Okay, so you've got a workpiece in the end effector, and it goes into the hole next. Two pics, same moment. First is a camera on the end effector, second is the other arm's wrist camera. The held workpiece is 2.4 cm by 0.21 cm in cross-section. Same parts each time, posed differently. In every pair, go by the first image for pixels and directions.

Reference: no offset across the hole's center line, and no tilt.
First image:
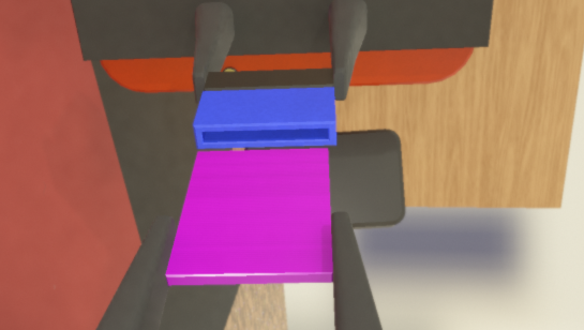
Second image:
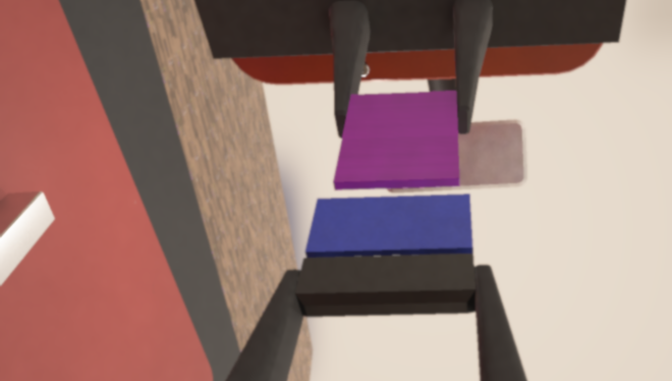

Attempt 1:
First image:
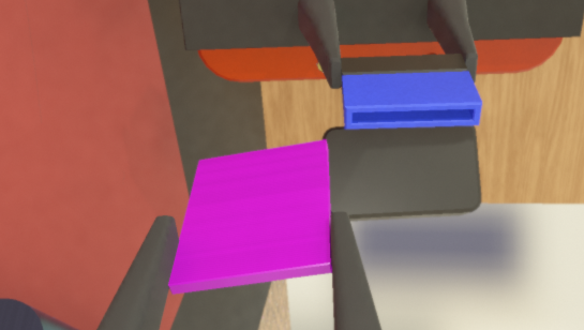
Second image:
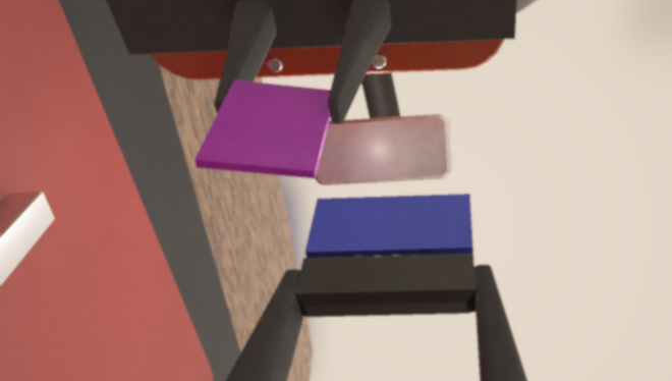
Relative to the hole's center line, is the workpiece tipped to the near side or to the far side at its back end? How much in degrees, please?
0.0°

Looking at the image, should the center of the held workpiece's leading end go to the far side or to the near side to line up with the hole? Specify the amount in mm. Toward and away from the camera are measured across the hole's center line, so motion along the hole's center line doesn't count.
Far side, 3.2 mm

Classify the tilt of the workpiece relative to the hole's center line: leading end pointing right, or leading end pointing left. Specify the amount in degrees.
0.0°
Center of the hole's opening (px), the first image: (412, 116)

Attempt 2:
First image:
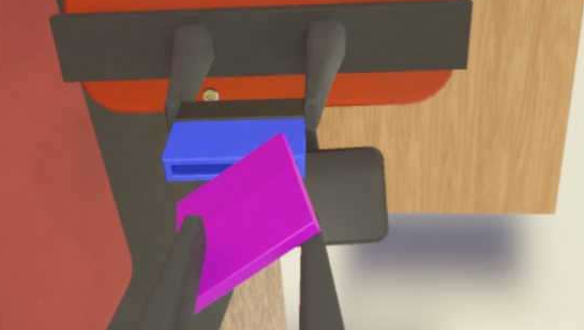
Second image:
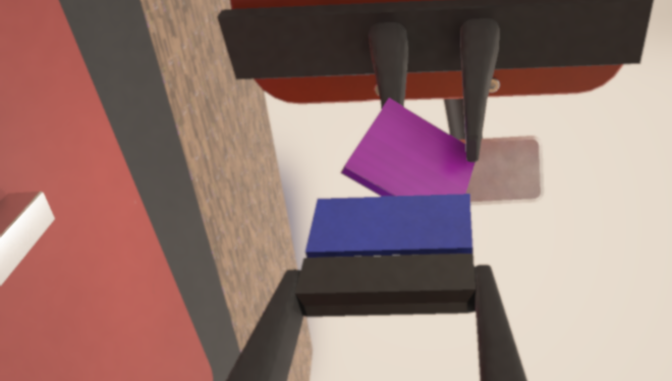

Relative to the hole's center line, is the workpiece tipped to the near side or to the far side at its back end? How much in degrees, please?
Near side, 10.8°

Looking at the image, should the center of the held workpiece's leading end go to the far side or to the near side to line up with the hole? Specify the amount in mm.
Far side, 2.0 mm

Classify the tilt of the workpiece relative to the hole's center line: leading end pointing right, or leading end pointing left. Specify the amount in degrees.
Left, 8.5°
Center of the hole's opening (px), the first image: (233, 169)
